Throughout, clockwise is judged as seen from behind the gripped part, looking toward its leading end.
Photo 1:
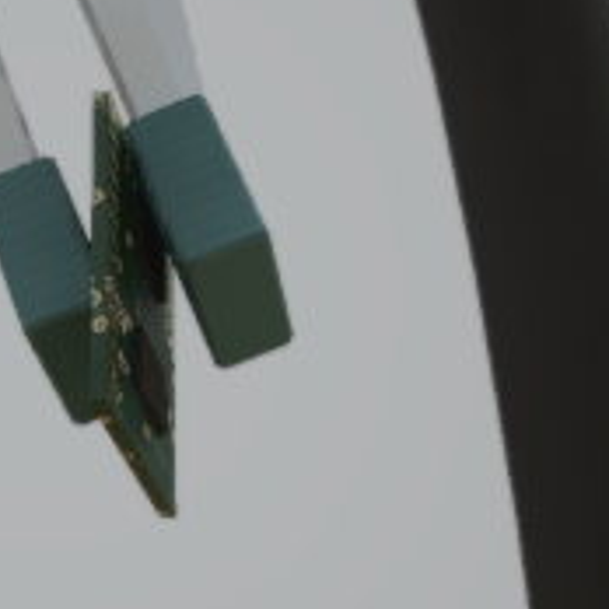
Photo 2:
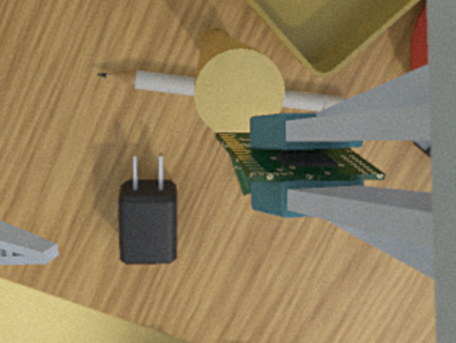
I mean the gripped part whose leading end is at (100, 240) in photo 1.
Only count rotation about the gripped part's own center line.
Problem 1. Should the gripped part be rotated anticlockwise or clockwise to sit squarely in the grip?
clockwise
